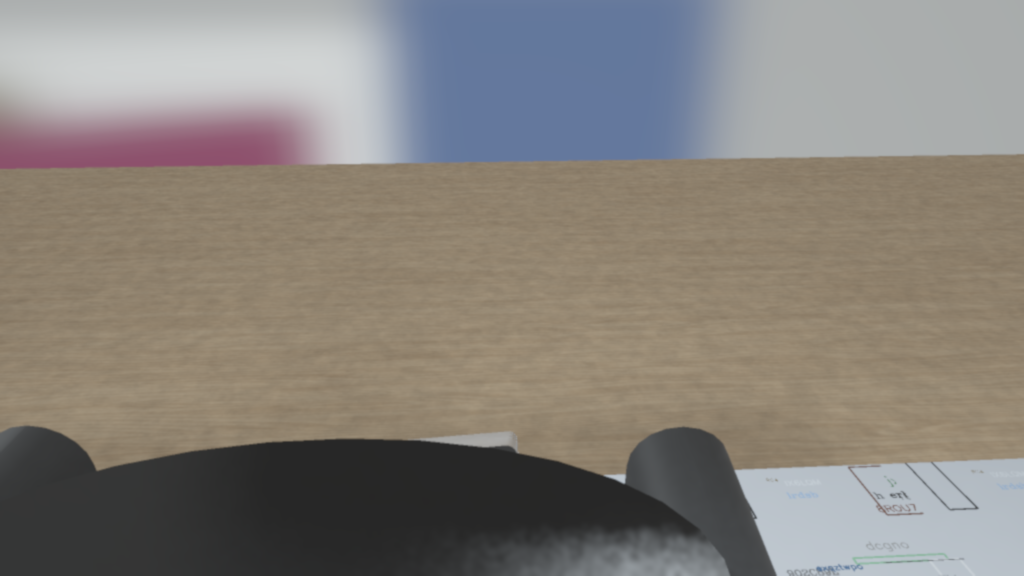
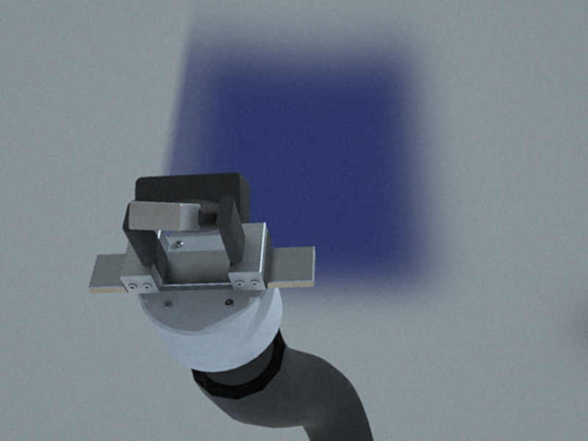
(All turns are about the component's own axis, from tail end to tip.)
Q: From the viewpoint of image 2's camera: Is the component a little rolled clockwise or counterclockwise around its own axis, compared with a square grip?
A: clockwise
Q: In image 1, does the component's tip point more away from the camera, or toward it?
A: away
